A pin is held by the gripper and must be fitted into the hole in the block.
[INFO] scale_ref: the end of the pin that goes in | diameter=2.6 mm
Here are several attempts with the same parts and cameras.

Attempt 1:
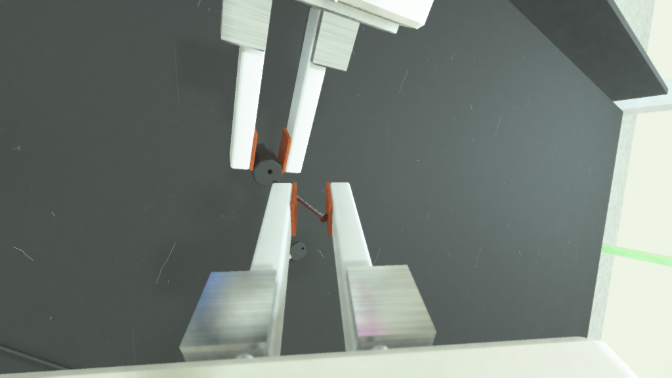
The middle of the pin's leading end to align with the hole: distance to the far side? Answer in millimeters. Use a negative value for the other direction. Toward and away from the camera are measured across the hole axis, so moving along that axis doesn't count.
-3.7
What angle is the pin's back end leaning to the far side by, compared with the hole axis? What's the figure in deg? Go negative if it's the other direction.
6
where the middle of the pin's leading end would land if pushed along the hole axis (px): (271, 176)
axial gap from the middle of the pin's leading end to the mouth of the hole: 6.9 mm

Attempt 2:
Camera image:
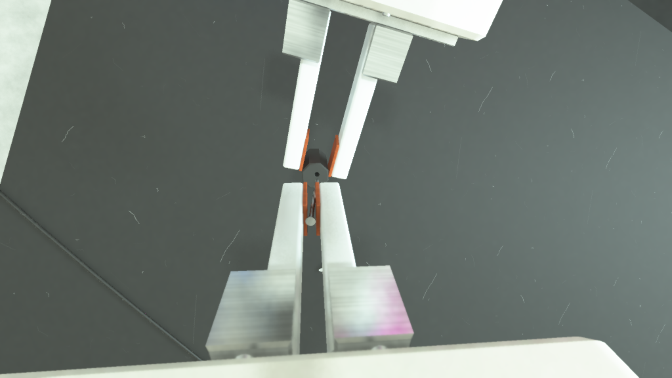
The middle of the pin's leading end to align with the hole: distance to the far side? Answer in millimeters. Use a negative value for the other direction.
0.5
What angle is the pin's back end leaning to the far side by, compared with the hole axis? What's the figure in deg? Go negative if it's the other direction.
-1
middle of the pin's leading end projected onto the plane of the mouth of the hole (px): (316, 174)
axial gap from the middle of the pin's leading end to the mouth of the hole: 9.3 mm

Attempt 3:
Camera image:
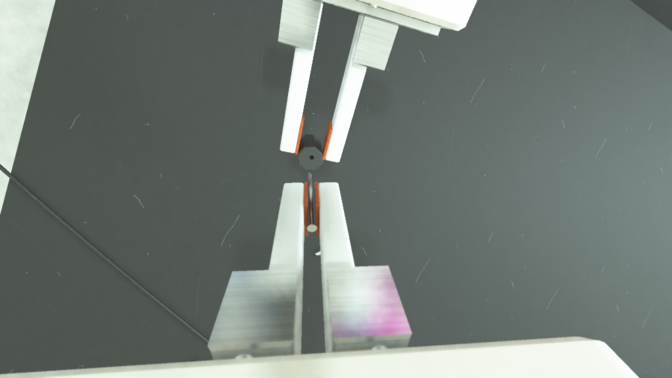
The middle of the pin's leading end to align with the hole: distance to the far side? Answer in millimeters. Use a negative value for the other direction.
-0.3
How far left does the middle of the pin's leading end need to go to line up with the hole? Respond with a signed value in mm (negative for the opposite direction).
-1.7
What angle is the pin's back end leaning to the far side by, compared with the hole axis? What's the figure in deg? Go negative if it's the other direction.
8
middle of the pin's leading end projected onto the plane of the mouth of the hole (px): (309, 158)
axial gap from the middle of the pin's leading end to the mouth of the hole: 29.9 mm

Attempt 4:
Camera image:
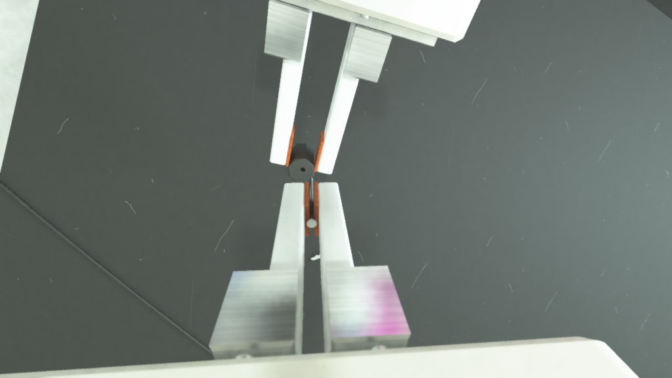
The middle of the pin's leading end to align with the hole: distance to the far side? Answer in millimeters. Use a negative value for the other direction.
2.9
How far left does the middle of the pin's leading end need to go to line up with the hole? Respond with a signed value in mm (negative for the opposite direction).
6.7
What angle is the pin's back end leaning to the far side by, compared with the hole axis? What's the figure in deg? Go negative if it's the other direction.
0
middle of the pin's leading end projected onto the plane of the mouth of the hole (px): (311, 166)
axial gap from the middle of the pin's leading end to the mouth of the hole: 18.3 mm

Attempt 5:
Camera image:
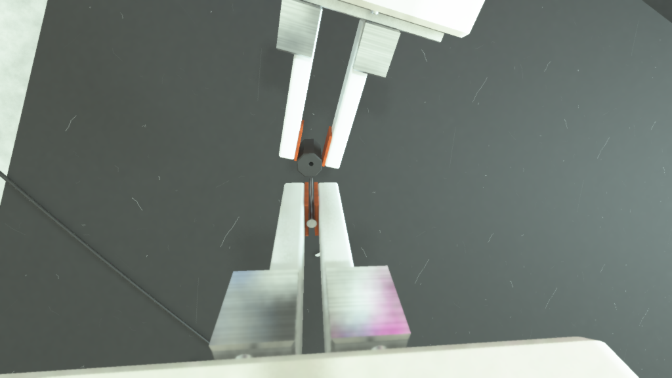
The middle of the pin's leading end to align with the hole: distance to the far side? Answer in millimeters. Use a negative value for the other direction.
0.0
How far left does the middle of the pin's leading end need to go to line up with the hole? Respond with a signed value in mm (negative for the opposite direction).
0.0
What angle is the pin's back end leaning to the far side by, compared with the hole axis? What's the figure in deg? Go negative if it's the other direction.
0
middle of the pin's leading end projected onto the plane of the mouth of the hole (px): (311, 164)
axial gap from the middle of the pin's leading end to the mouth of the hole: 24.1 mm

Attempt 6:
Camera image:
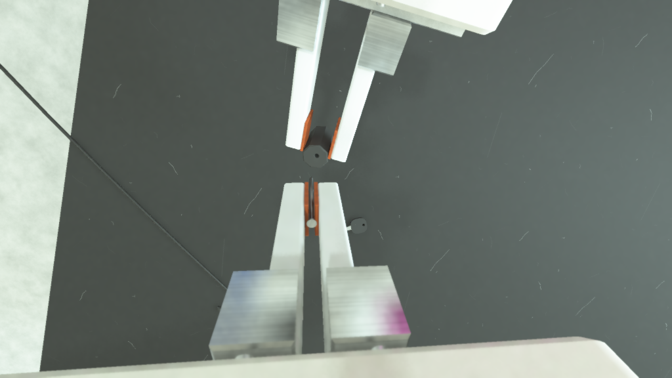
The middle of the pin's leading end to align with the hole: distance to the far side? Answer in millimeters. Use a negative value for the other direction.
-3.0
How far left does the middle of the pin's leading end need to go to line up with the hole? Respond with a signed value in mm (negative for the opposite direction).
1.0
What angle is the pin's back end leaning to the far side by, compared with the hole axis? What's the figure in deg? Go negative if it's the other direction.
-11
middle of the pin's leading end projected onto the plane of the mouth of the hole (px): (316, 159)
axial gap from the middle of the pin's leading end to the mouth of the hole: 26.0 mm

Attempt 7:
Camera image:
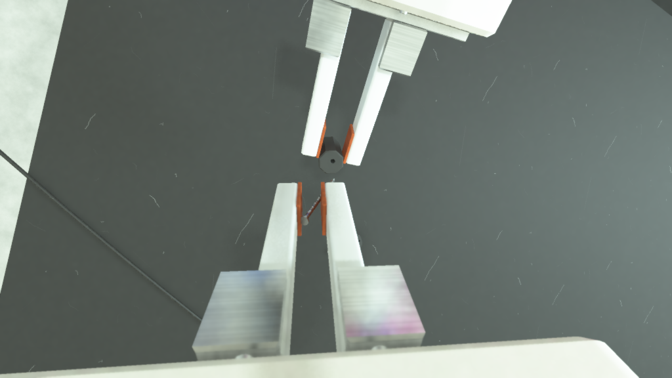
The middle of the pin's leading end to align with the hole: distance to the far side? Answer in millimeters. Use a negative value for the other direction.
-1.3
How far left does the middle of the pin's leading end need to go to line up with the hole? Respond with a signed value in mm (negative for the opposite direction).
-1.2
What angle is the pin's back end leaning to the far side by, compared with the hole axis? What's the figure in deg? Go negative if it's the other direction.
-6
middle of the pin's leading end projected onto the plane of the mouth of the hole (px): (331, 162)
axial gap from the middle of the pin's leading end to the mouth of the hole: 29.8 mm

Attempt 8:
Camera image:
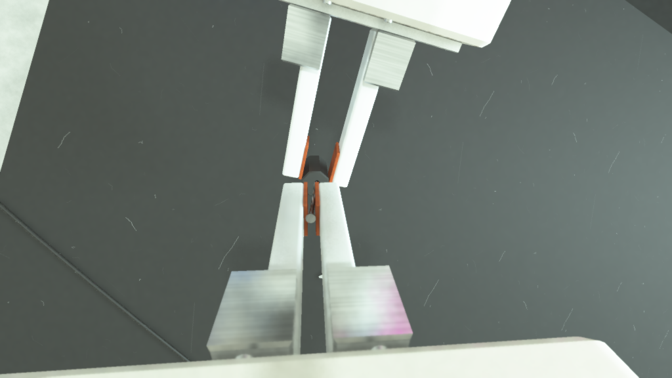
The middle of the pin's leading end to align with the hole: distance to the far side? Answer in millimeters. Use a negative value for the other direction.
2.2
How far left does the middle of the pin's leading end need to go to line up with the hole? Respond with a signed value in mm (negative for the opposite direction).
-0.4
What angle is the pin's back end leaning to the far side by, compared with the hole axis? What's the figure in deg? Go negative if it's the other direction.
-4
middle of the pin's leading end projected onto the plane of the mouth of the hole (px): (316, 180)
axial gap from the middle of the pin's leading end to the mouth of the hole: 2.3 mm
